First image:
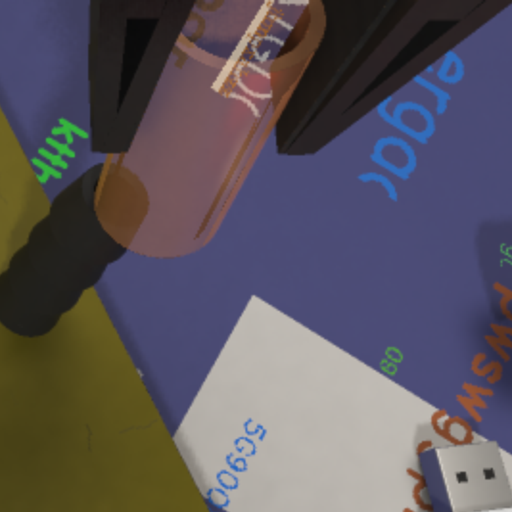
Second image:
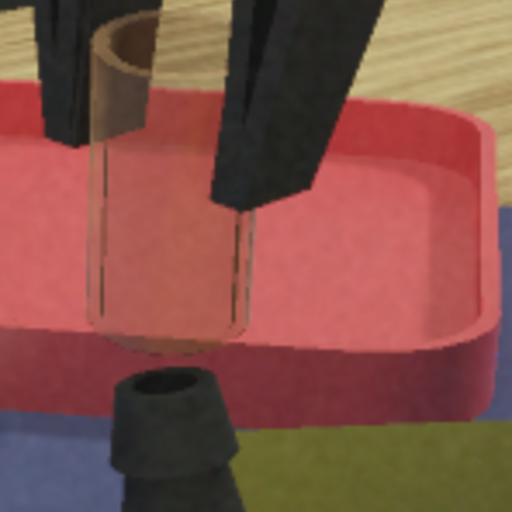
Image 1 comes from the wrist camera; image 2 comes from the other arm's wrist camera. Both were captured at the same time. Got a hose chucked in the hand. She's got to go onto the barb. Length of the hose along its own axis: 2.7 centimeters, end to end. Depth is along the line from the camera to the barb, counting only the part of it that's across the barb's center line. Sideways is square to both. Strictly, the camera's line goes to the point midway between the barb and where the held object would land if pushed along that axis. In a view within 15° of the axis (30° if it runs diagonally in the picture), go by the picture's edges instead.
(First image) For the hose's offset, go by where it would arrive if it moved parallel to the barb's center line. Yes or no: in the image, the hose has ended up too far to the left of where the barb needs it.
No
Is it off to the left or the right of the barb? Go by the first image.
right
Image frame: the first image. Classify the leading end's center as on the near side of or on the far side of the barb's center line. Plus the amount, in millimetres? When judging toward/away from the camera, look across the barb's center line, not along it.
near side, 1.9 mm
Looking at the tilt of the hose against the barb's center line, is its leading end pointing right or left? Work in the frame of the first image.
right
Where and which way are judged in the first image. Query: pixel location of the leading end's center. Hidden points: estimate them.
(157, 206)
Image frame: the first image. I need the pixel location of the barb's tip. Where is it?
(115, 194)
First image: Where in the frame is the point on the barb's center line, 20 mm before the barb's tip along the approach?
(211, 80)
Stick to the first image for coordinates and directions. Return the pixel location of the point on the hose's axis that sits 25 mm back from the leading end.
(233, 25)
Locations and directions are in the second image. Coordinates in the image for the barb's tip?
(165, 383)
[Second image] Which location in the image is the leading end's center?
(167, 315)
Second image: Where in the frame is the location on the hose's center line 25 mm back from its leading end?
(178, 61)
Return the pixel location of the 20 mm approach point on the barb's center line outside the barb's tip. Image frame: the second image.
(136, 167)
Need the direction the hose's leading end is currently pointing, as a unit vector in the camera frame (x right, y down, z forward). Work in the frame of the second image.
[0.02, 0.85, 0.53]
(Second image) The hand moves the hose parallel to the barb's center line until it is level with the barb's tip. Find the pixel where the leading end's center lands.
(173, 364)
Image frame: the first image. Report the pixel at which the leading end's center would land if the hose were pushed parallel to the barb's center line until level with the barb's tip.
(136, 228)
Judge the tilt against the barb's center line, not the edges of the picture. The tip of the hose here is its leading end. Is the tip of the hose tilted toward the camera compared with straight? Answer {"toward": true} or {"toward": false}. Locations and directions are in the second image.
{"toward": false}
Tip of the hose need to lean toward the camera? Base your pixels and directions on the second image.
Yes
